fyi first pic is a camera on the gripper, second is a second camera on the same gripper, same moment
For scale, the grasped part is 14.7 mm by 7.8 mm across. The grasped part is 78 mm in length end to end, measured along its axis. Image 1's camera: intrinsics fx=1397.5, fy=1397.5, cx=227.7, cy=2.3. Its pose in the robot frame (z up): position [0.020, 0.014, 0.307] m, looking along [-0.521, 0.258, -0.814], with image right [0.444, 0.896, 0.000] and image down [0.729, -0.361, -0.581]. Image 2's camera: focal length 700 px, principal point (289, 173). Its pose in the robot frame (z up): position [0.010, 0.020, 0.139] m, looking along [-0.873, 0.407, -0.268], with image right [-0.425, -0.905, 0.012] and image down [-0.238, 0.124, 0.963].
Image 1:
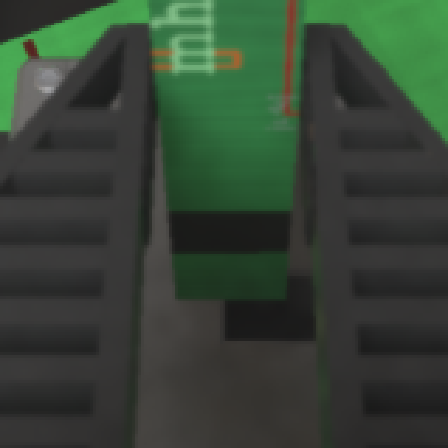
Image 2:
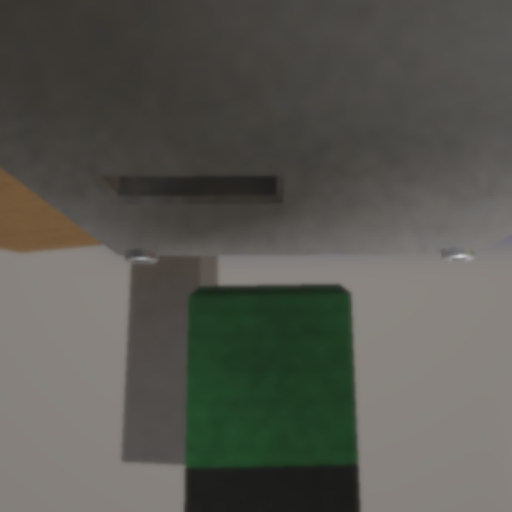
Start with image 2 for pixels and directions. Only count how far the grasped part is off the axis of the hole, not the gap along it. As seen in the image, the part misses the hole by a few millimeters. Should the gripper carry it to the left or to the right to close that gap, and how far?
To the left, 7.6 mm
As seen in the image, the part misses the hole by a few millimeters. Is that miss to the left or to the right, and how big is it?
To the right, 7.6 mm
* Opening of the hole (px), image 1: (284, 306)
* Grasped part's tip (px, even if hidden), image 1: (230, 275)
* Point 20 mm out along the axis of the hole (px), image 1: (290, 243)
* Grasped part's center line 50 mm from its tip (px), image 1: (228, 77)
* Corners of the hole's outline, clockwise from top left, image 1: (225, 273), (342, 274), (345, 339), (225, 339)
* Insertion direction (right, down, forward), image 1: [0.00, 0.58, 0.81]
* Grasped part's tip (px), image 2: (270, 288)
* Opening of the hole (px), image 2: (192, 191)
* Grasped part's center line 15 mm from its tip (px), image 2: (272, 456)
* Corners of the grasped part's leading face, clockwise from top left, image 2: (200, 286), (339, 283), (334, 291), (206, 293)
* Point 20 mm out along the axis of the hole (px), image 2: (187, 403)
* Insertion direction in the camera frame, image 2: [-0.01, -0.96, 0.27]
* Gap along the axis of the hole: 9.6 mm
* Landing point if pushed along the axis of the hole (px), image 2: (269, 191)
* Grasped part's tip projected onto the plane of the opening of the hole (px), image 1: (230, 304)
